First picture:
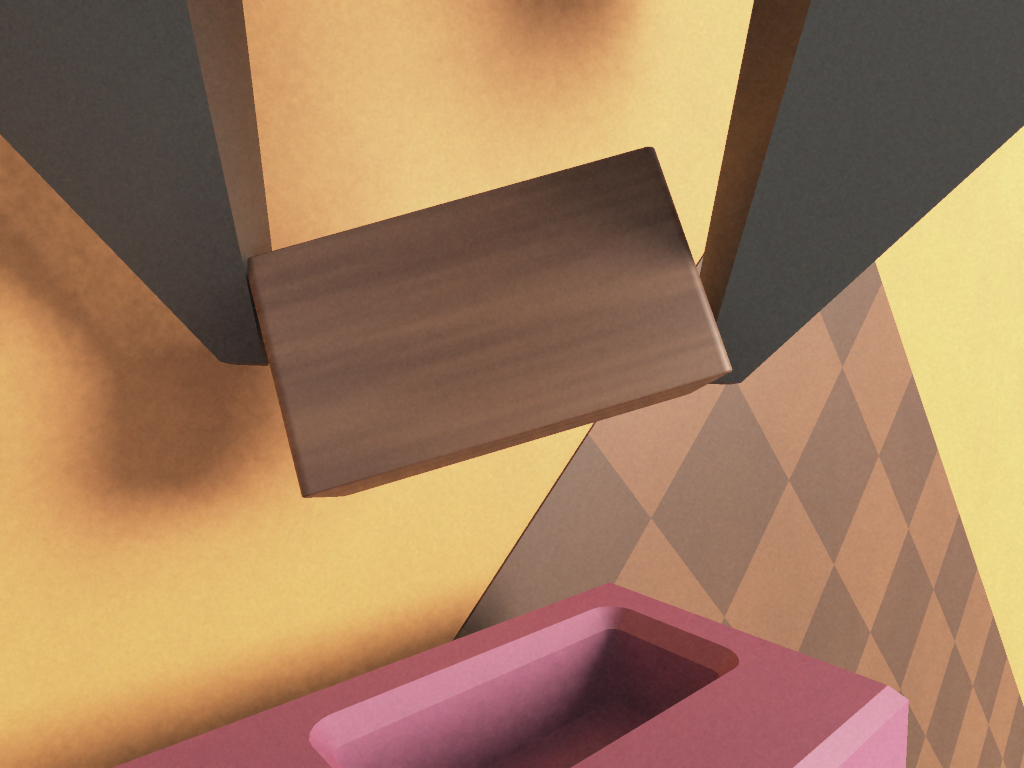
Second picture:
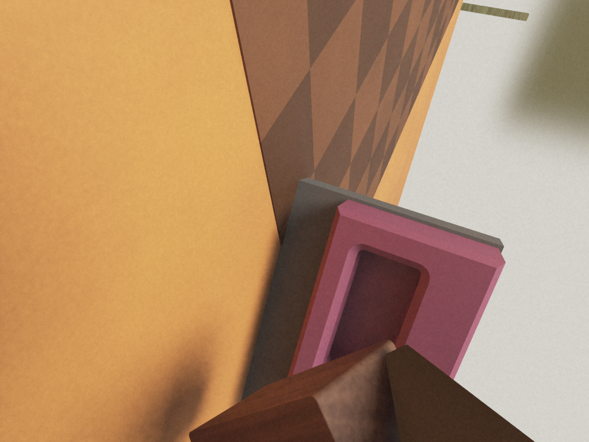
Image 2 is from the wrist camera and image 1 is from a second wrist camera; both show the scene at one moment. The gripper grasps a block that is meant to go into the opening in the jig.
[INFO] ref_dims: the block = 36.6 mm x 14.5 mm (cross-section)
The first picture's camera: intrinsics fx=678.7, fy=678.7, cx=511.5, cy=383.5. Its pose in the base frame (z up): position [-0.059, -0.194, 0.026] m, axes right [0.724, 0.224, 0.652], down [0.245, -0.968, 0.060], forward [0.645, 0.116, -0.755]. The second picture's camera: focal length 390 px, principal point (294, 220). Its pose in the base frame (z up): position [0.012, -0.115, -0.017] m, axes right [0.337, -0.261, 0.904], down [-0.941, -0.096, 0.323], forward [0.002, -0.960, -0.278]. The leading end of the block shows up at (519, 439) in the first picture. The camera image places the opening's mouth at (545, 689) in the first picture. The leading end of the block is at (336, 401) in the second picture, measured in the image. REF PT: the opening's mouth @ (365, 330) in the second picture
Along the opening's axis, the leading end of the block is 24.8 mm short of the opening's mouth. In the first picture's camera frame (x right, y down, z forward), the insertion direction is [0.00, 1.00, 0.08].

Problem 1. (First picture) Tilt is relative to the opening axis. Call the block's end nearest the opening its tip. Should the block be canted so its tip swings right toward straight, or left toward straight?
Left

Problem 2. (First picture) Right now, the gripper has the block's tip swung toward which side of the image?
Right

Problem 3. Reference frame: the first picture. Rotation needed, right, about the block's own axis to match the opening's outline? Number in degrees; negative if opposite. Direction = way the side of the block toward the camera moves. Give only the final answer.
+39

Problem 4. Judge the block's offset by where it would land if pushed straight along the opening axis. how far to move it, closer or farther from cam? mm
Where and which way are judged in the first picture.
farther, 2.0 mm

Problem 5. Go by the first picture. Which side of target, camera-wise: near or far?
Near.

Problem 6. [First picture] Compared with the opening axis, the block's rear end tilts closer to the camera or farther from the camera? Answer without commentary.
Farther

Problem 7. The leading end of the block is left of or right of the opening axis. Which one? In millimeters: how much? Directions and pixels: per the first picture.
Left, 2.4 mm
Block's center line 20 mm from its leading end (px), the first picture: (459, 237)
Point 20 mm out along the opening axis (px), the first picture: (545, 485)
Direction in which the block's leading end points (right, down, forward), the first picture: [0.28, 0.95, -0.15]
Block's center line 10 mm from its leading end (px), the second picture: (302, 428)
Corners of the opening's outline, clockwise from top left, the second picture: (357, 250), (422, 273), (372, 404), (316, 378)
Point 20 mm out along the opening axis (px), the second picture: (347, 374)
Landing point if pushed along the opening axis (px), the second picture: (361, 340)
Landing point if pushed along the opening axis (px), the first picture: (520, 700)

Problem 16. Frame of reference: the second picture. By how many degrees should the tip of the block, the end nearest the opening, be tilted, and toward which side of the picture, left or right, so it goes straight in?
21° to the left

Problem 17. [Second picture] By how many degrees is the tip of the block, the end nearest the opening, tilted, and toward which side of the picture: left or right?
21° to the right
